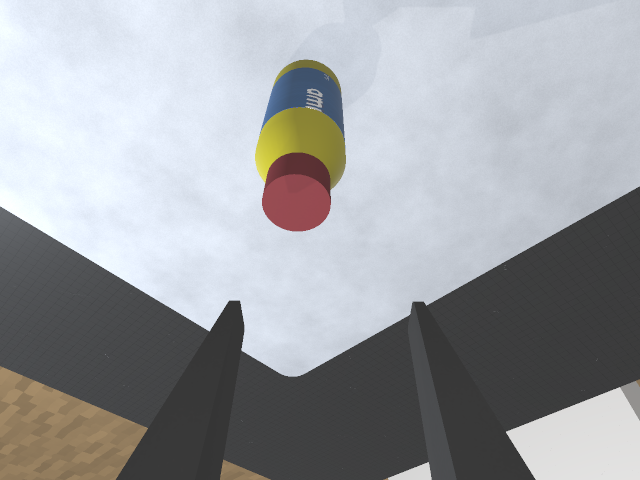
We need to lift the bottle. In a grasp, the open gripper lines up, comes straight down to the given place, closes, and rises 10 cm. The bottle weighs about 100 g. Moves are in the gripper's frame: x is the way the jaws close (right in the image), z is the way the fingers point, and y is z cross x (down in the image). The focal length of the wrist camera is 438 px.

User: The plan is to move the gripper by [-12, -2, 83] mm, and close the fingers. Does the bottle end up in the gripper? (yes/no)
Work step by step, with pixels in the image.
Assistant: Open fingertips: [242, 170] and [355, 170]
Their height above the table: 96 mm
Way in: clear.
The fingers overlap it by 25 mm from their tips.
Width at the pads: 31 mm
Once gripped, the pads press on it about 25° from head-on.
Weight: about 100 g
Center of mass: [303, 132], 1 mm horizontally from the middle of where it's gripped
The pads can hold that.
Answer: yes

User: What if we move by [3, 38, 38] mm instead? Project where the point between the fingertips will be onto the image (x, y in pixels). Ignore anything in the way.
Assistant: [332, 306]

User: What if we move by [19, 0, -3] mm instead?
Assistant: [390, 322]

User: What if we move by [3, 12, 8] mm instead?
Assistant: [334, 321]

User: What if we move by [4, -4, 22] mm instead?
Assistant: [339, 256]

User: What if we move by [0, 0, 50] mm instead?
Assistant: [326, 218]

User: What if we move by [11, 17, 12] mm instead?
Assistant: [357, 319]

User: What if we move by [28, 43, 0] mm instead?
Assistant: [402, 393]
